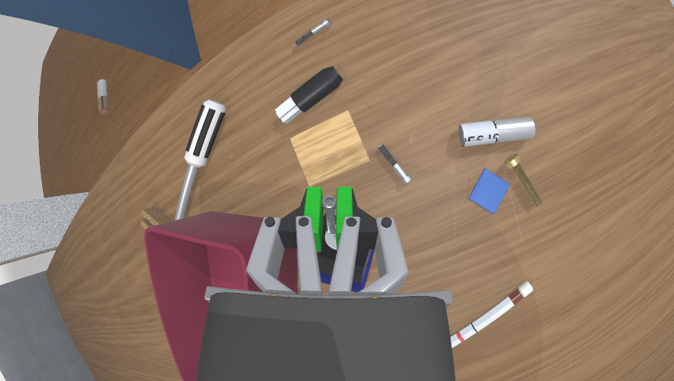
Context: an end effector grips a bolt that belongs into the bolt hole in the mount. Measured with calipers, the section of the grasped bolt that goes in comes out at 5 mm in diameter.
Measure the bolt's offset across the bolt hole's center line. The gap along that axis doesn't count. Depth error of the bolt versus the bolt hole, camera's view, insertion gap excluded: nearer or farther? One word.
farther
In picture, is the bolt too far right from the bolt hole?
No
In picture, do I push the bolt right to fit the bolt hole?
Yes
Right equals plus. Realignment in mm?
4.4 mm
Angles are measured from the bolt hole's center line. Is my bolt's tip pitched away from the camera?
Yes.
